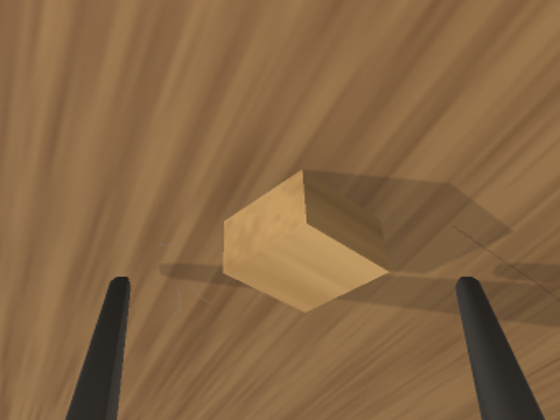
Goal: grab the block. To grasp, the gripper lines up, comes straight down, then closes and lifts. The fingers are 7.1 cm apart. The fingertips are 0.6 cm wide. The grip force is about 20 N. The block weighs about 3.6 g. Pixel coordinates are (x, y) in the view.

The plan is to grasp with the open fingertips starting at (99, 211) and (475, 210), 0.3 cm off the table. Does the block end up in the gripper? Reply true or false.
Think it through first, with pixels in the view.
Way in: clear.
The fingers overlap it by 0.9 cm from their tips.
They meet a corner or a slope.
That's too steep for friction to hold.
Answer: false
